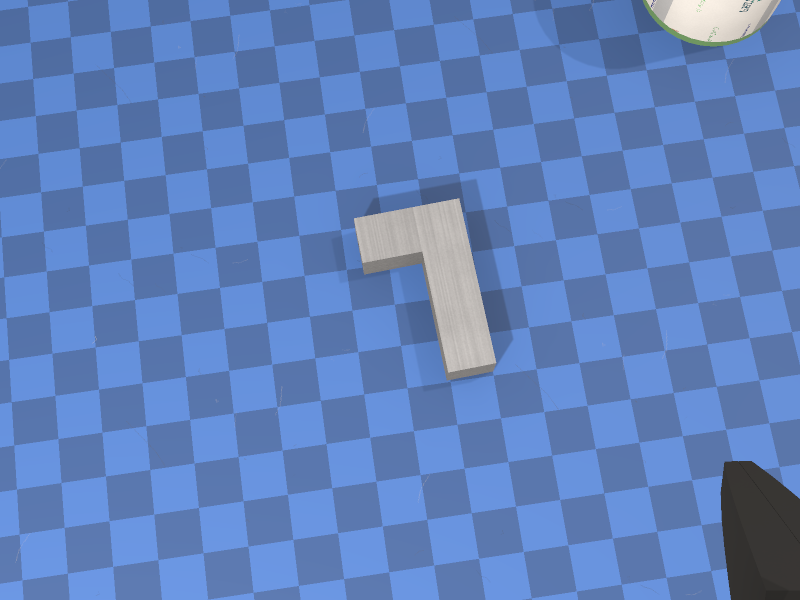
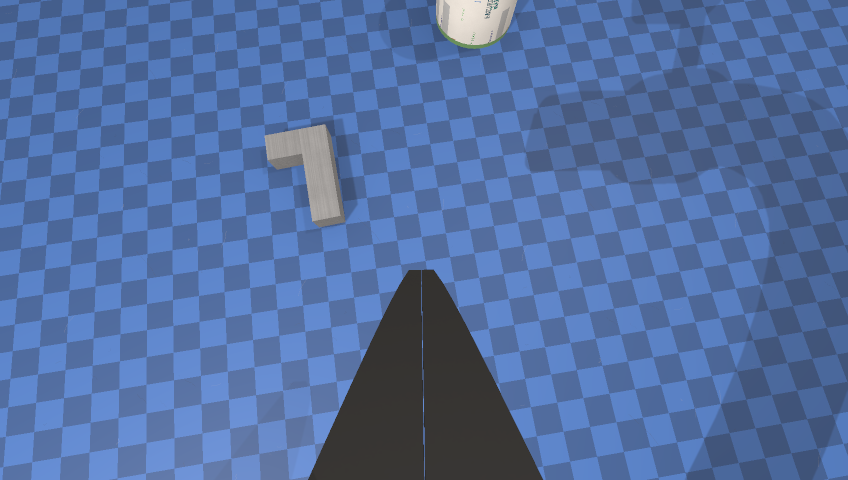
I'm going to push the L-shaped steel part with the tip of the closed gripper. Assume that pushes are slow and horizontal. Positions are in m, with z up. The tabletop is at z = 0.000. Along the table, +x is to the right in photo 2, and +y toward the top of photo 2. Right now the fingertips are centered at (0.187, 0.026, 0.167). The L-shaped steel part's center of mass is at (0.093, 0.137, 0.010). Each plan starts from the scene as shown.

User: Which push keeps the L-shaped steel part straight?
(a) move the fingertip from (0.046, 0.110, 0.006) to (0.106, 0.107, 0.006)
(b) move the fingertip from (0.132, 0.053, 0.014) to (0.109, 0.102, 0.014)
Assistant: (b)
